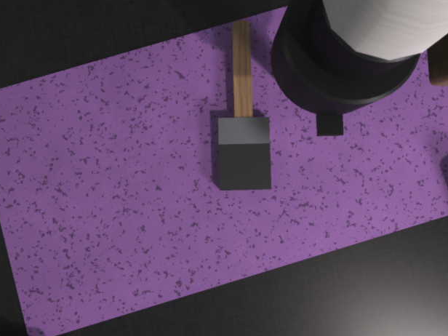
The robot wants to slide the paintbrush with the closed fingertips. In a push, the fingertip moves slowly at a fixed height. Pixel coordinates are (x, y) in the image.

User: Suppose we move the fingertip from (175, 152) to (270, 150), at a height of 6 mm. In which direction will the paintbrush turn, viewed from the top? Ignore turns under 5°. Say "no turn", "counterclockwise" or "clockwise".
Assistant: counterclockwise
